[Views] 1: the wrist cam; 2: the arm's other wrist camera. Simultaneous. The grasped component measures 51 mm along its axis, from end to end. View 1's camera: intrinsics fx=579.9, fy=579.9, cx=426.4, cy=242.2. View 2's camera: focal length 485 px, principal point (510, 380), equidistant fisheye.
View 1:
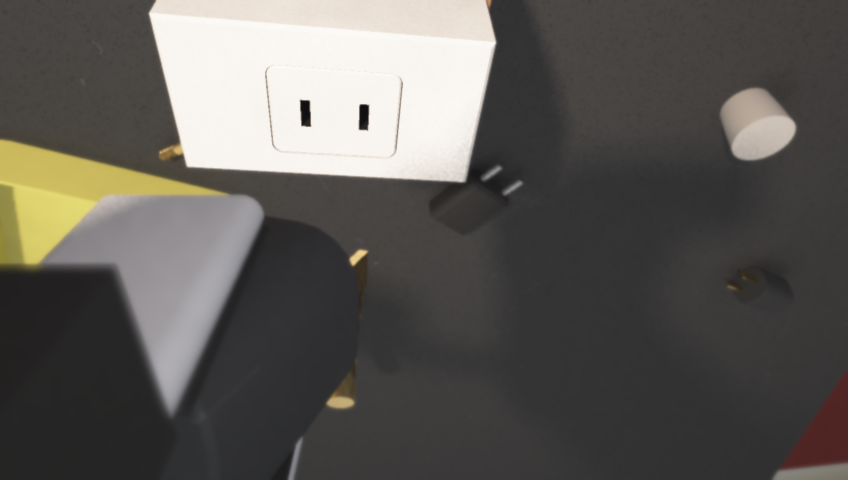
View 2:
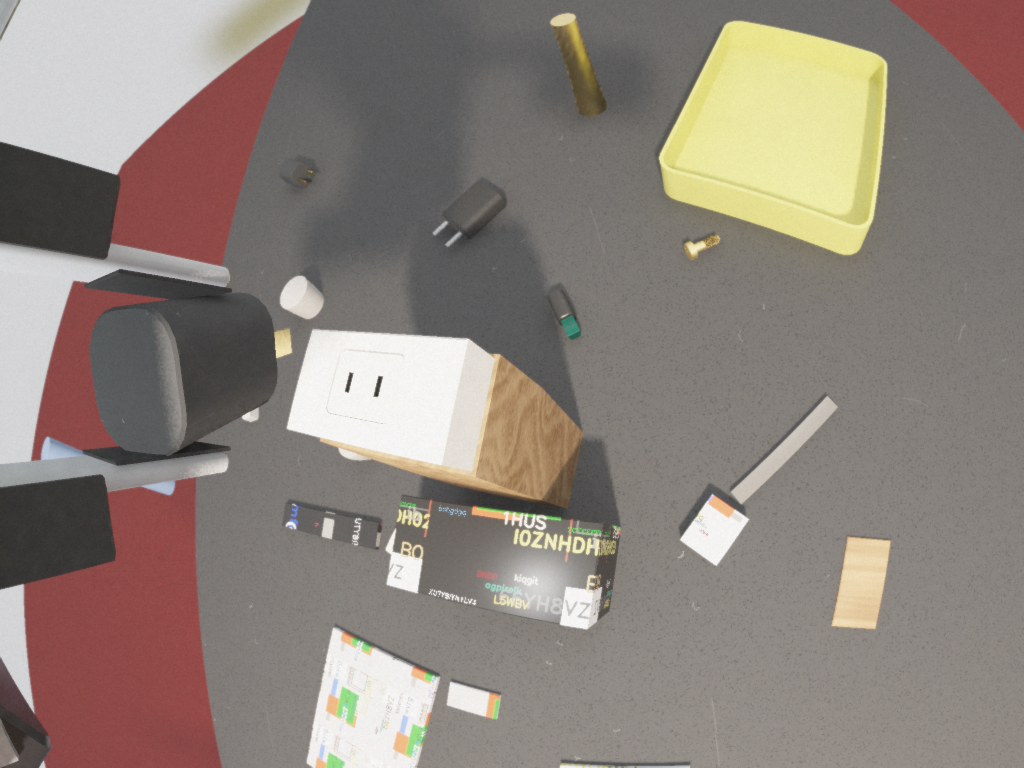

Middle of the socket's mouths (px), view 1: (334, 115)
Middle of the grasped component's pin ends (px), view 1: (330, 260)
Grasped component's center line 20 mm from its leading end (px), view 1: (270, 311)
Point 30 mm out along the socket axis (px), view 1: (325, 211)
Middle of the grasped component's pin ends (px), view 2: (268, 341)
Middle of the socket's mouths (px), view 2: (363, 384)
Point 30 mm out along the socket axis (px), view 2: (298, 357)
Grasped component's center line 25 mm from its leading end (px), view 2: (213, 357)
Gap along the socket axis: 40.8 mm
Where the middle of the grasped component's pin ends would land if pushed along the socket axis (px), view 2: (360, 380)
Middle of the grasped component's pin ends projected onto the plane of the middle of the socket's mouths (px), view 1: (342, 120)

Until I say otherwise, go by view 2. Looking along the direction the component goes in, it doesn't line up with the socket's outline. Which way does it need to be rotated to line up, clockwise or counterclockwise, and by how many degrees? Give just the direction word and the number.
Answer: clockwise 6.2

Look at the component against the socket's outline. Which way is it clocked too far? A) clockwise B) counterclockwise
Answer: B

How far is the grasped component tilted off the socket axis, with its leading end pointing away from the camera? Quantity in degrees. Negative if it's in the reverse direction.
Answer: 27.3

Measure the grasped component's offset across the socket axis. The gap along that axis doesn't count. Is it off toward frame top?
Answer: Yes

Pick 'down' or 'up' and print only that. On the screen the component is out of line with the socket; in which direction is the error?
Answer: up

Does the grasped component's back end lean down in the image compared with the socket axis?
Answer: Yes

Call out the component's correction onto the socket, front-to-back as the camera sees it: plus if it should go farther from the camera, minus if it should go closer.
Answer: -1.8 mm

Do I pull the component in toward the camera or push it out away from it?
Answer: Pull it in toward the camera, 1.8 mm.

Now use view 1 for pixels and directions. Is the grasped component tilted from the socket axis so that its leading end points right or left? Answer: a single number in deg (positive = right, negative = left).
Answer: 23.1

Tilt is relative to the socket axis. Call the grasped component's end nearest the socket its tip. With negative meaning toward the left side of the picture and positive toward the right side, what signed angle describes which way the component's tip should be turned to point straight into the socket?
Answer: -23.1°

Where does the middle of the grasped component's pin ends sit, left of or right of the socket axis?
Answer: Right

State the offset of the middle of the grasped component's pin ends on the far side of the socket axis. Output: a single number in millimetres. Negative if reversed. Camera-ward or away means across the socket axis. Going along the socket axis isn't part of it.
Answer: 1.0
